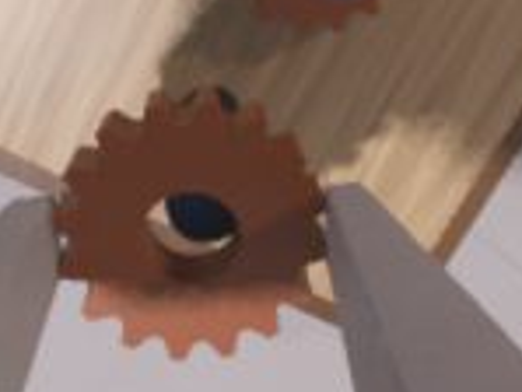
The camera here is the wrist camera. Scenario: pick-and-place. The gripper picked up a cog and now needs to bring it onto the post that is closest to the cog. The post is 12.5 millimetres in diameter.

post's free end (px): (205, 206)
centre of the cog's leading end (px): (193, 212)
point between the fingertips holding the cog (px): (193, 225)
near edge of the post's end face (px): (208, 168)
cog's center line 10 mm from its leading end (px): (192, 235)
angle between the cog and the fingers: 1 degree
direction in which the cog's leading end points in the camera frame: [-0.09, -0.37, 0.93]
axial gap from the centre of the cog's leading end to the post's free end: 1 mm
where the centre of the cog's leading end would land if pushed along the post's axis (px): (193, 210)
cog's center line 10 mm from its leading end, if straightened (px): (191, 236)

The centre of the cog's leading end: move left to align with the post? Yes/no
no

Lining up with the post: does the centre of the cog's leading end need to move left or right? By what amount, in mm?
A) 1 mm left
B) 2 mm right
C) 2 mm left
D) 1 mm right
B

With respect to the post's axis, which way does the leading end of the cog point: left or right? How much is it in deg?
left, 1 degree

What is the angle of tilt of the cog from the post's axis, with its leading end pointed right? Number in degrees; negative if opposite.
-1
